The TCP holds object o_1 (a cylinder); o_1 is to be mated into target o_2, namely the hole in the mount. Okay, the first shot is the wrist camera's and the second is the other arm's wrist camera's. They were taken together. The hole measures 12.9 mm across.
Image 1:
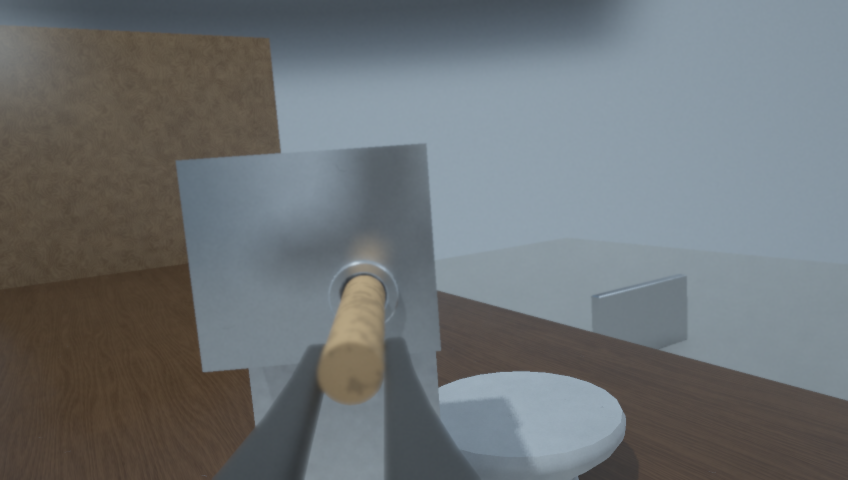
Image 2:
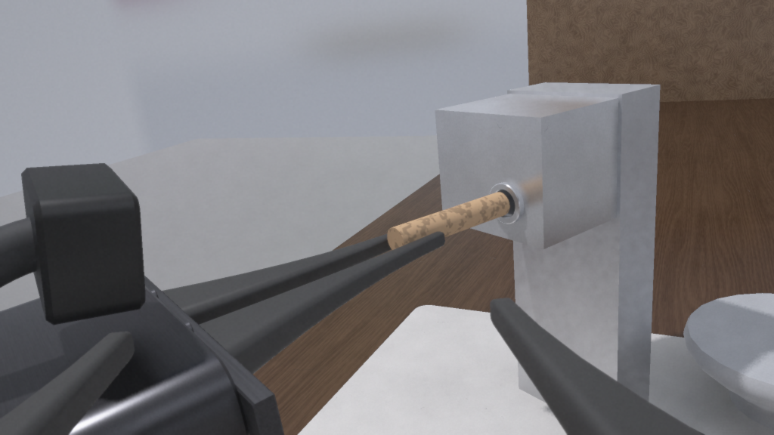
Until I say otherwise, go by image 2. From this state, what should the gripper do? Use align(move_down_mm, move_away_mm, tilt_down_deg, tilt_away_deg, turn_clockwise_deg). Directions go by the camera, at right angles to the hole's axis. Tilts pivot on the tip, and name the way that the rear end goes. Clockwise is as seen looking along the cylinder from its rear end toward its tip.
align(0.5, 0.6, 0, 0, 0)

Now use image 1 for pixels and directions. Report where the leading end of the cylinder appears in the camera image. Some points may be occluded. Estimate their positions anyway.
[364, 295]

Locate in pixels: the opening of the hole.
[363, 296]

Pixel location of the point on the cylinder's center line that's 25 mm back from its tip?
[360, 319]

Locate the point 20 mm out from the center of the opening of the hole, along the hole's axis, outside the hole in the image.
[360, 314]

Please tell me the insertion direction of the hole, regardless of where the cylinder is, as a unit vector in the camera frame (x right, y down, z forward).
[-0.07, -0.13, 0.99]

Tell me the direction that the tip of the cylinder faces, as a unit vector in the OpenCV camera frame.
[-0.07, -0.13, 0.99]

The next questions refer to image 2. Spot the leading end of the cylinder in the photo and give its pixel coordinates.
[500, 203]

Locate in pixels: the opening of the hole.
[503, 203]

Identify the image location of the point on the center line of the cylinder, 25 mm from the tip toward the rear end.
[460, 218]

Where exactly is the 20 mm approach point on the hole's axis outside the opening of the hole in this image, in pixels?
[471, 215]

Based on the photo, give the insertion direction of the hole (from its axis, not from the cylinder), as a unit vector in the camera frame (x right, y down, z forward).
[0.80, -0.26, 0.55]

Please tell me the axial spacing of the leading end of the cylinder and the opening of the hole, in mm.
2.4 mm

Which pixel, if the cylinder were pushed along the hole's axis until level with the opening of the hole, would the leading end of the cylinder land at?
[504, 202]

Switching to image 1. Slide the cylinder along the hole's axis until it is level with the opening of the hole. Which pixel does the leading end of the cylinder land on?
[364, 294]
